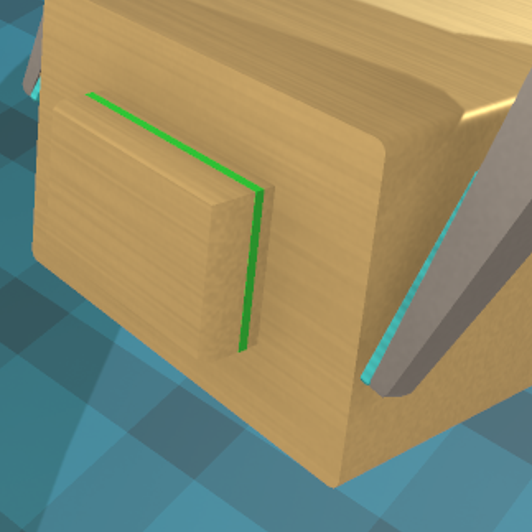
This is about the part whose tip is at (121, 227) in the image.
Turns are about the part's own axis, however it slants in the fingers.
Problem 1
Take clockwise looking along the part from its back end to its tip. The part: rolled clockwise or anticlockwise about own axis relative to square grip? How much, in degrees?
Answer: 8.3° clockwise
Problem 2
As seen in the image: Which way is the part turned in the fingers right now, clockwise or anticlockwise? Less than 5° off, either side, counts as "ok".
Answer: Anticlockwise
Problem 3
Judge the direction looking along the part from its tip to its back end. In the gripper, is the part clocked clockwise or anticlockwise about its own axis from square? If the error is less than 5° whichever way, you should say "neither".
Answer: Anticlockwise
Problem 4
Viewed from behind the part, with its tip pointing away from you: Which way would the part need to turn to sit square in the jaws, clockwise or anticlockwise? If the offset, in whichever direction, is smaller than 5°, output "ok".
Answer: Anticlockwise
